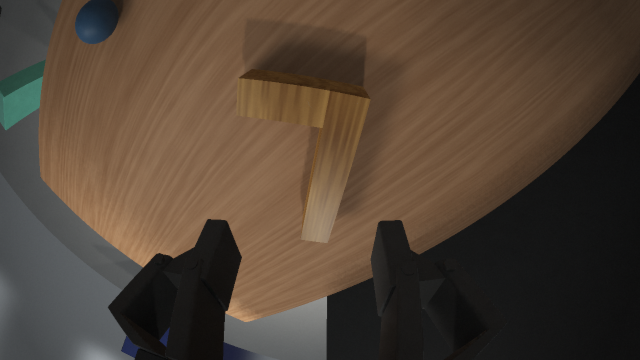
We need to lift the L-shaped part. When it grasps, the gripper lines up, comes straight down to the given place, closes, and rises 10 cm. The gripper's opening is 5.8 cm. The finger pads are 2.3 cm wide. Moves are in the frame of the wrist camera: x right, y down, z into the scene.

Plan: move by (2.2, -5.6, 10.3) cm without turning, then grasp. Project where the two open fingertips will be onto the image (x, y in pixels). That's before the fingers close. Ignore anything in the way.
(302, 143) and (372, 143)

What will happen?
It's held firmly, and lifts cleanly.

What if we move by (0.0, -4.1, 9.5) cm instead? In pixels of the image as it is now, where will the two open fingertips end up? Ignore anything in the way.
(275, 160) and (347, 160)

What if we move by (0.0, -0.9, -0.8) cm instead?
(227, 222) and (379, 223)

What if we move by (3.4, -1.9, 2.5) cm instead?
(316, 193) and (426, 192)
